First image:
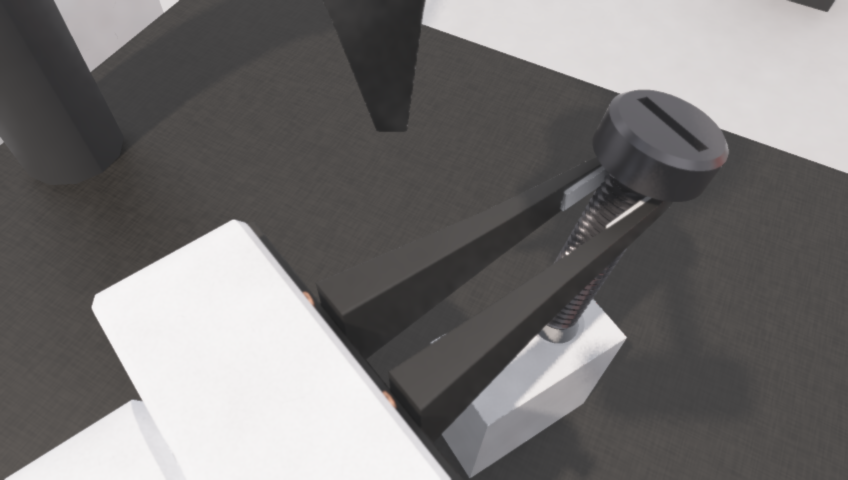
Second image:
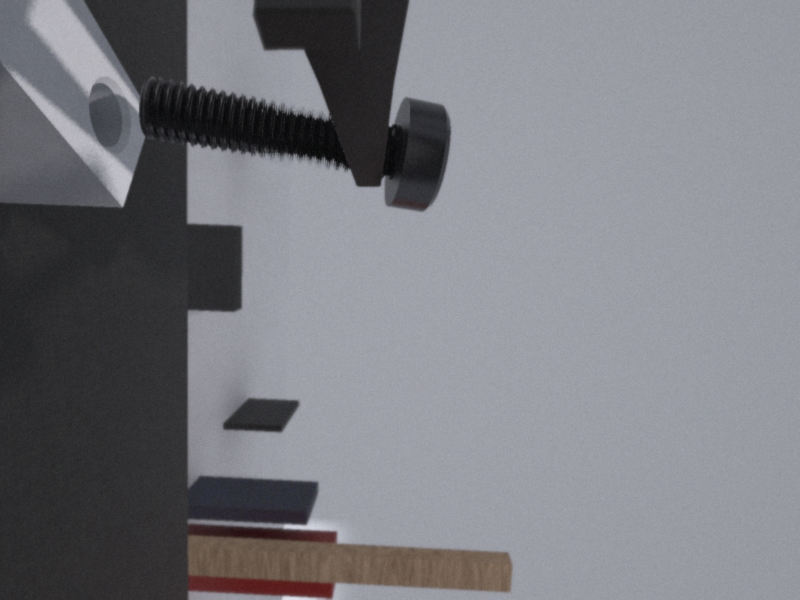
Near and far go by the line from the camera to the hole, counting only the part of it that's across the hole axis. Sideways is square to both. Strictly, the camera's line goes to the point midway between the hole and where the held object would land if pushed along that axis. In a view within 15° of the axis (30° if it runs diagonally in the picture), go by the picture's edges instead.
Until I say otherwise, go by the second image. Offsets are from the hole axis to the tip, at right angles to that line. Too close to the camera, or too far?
Too close.
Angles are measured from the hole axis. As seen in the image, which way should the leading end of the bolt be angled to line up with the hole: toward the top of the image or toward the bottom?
bottom
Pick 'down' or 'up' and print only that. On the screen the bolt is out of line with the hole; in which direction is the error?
up
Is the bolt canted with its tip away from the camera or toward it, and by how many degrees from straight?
Tip toward the camera, 11°
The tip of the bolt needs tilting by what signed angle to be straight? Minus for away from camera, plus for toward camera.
-11°
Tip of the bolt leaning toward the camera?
Yes
